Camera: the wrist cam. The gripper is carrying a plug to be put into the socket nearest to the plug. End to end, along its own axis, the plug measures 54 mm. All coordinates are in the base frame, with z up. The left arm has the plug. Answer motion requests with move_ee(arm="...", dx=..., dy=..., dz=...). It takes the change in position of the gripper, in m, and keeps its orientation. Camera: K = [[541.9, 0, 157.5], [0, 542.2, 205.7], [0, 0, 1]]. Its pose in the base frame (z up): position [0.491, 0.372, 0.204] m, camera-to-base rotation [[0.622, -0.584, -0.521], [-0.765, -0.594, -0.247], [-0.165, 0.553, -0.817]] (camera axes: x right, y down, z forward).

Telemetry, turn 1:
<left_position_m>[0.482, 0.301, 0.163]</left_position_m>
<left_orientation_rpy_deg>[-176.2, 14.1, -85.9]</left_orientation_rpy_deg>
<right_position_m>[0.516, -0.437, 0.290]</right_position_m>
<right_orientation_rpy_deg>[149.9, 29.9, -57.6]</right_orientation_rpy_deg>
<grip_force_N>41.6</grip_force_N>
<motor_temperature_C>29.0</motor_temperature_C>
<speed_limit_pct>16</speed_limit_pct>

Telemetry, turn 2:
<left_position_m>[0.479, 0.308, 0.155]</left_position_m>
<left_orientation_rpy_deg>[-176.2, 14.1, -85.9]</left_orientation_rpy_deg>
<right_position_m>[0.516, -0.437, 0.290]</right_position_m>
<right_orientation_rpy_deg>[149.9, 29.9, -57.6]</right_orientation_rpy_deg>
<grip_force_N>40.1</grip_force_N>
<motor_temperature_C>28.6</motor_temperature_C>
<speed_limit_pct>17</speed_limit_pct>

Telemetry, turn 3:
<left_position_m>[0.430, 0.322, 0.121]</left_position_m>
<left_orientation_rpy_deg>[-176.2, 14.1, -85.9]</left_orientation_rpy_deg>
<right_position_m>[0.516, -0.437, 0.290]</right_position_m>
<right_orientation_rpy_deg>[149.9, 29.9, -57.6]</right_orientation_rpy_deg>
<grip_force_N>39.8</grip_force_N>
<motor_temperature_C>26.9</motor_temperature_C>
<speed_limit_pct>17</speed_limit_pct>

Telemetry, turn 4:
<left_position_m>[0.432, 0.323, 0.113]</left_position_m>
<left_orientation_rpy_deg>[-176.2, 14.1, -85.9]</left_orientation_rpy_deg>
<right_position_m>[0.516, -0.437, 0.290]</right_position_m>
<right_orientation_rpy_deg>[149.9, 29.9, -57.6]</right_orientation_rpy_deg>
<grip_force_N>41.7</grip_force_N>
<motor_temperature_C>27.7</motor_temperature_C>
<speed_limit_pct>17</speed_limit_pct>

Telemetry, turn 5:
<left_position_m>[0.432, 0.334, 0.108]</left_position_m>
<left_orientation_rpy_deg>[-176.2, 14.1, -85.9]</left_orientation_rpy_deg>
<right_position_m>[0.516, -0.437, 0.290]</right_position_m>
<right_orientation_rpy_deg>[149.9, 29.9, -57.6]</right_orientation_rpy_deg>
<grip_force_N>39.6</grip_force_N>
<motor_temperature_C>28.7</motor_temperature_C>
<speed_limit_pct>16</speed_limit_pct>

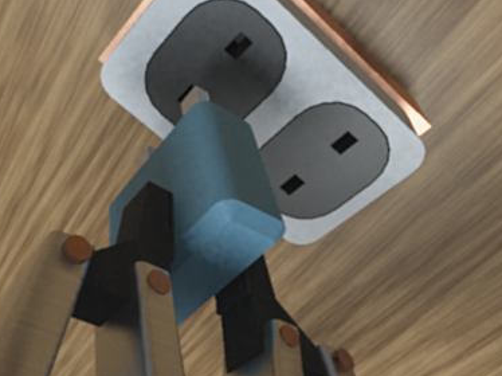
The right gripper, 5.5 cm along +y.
move_ee(arm="right", dx=0.000, dy=0.055, dz=0.000)

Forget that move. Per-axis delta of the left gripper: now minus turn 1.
[-0.050, 0.033, -0.055]

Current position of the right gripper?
[0.516, -0.437, 0.290]
